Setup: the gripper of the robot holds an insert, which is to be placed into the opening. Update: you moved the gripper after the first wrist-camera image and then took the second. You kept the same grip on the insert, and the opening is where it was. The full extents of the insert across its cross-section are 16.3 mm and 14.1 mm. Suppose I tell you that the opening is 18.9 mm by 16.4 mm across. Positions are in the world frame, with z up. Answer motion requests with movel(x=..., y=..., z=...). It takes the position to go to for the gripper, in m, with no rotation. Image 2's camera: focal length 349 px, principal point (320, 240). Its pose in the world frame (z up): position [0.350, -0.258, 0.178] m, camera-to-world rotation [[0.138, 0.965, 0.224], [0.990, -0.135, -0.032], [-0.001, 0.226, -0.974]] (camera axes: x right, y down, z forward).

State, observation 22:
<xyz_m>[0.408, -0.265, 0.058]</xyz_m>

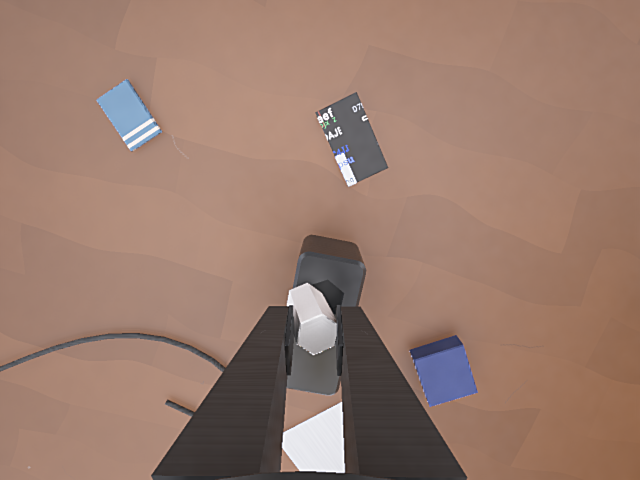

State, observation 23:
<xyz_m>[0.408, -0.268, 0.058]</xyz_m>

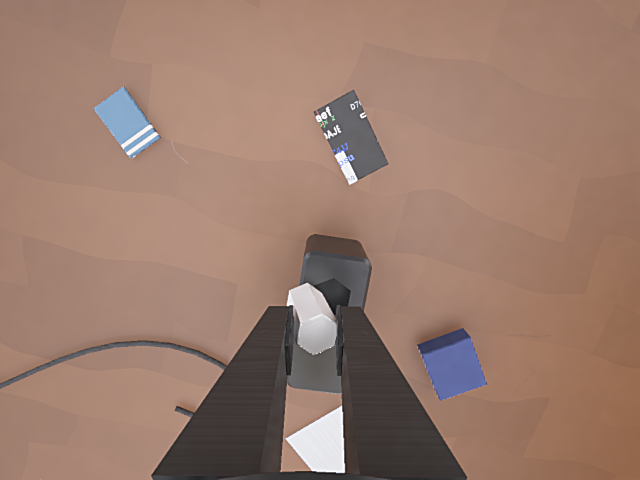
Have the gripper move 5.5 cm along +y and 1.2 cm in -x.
movel(x=0.396, y=-0.213, z=0.058)

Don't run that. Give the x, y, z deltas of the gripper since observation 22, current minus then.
[0.000, -0.003, 0.000]

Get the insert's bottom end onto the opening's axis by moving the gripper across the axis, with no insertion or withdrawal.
movel(x=0.410, y=-0.257, z=0.058)
